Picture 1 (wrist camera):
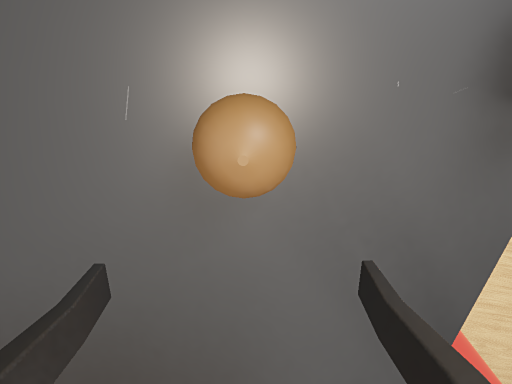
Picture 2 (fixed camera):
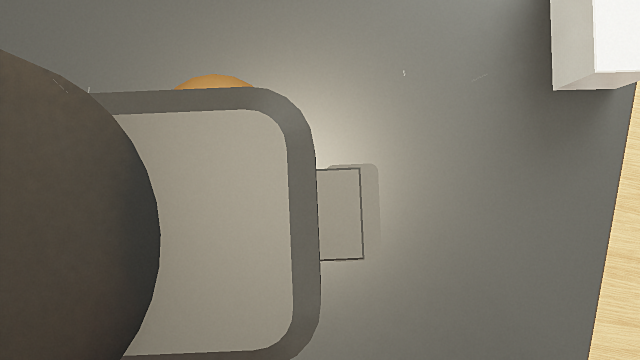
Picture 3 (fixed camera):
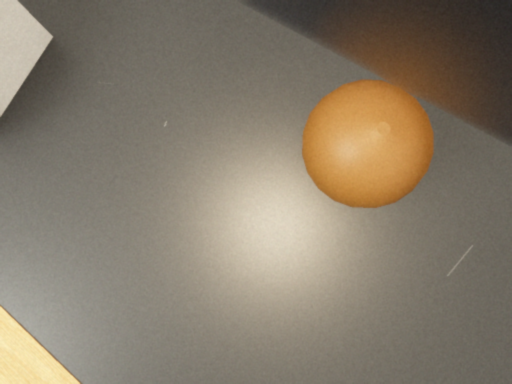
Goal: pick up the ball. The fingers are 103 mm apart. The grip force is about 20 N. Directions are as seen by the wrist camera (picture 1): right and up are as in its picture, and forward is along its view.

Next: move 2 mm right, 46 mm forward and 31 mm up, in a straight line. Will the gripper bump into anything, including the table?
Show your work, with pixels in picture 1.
Path of the gripper's tip: [234, 279] to [243, 201]
Height above the table: 117 mm to 63 mm
Nothing is in the way.
Answer: No

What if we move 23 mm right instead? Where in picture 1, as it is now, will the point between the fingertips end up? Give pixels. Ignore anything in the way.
[290, 279]

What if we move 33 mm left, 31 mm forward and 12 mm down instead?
[171, 286]

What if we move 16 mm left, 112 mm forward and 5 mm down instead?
[222, 247]
